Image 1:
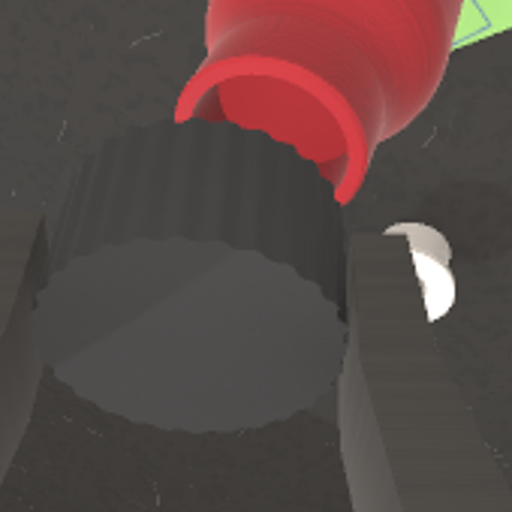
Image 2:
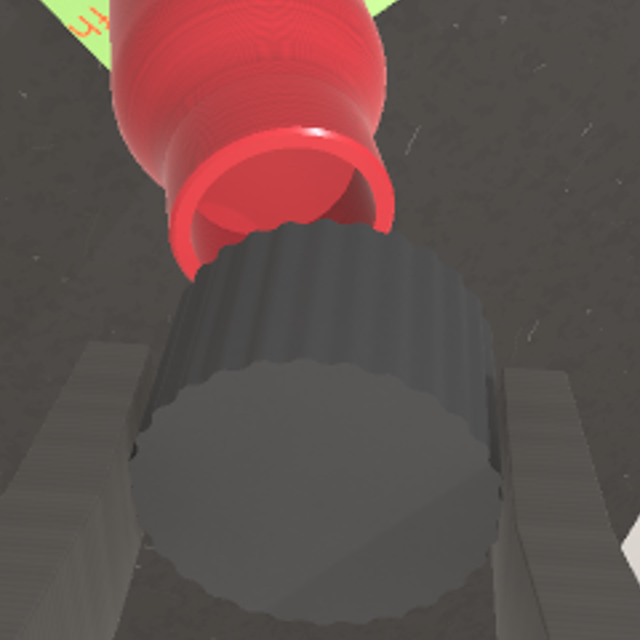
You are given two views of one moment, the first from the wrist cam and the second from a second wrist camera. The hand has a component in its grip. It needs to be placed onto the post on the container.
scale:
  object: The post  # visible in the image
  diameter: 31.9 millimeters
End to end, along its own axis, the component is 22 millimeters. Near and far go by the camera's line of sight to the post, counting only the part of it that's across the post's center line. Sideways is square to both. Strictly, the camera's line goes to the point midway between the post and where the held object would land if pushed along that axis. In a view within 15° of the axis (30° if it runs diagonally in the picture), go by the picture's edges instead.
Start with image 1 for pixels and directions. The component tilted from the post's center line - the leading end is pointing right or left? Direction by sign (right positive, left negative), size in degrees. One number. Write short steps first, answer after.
Leading end at (202, 227)
20 mm back along its center line: (189, 337)
If it were straight, that would be at (145, 325)
The difference has a component of 44.6 px right
At about 8.13 px/mm, that's 44.6 / 8.13 = 5.5 mm
Its tail end leans asin(5.5 / 20) = 16° that way, so its leading end points left
Answer: -16

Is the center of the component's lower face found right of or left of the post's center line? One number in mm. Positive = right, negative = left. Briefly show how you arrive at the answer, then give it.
Leading end at (202, 227), post at (267, 146)
Gap along the axis ≈ 22.7 mm
Pushed straight on, it lands at (254, 138)
Its miss has a component of 15.5 px left
Scale that way ≈ 6.37 px/mm
Offset = 15.5 / 6.37 = 2.4 mm
Answer: -2.4
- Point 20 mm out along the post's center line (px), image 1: (224, 224)
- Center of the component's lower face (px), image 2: (332, 349)
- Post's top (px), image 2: (285, 224)
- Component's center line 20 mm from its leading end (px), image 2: (315, 489)
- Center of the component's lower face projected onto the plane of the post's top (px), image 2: (300, 228)

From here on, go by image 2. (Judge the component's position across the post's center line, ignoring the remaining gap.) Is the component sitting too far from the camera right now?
Yes

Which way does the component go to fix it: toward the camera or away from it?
Toward the camera, 1.3 mm.

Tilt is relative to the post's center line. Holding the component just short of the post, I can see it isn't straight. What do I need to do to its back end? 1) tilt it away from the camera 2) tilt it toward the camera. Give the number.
1

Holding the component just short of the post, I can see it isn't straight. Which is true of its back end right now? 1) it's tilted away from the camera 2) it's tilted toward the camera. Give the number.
2
